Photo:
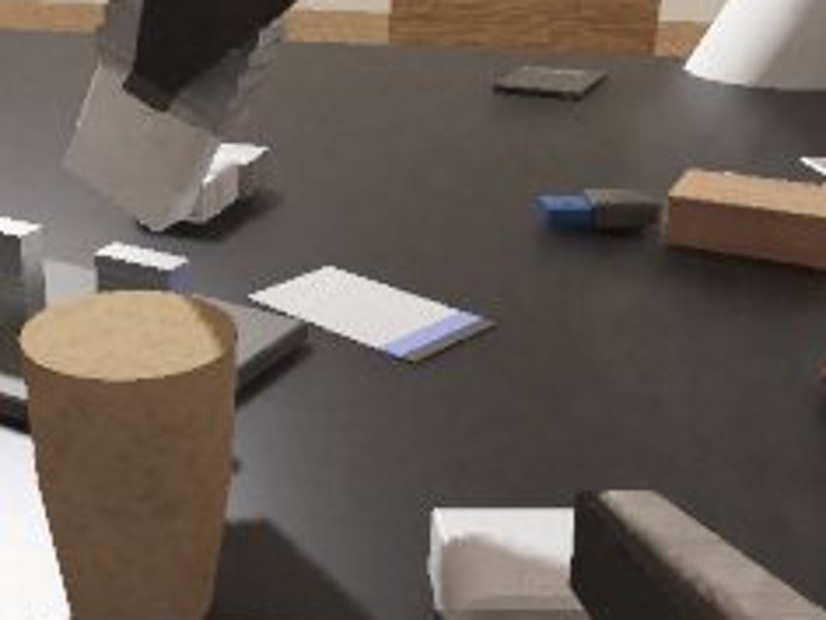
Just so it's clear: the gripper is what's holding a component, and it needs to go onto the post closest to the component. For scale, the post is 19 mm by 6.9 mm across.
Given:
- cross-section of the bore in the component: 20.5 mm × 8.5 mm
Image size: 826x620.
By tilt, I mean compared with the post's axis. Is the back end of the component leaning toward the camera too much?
Yes
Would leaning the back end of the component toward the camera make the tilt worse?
Yes
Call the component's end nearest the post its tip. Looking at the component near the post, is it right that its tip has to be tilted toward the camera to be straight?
Yes
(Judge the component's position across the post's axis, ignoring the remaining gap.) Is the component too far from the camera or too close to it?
Too close to the camera, by 5 mm.
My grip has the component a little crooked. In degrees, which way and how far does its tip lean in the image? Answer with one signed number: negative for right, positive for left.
21°
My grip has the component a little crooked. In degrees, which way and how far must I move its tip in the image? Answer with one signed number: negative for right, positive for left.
-21°
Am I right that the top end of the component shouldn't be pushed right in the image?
Yes
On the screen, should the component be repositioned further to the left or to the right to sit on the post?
It should be repositioned further to the right.
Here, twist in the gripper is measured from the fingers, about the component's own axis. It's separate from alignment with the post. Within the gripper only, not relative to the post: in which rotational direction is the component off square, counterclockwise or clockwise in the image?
Clockwise
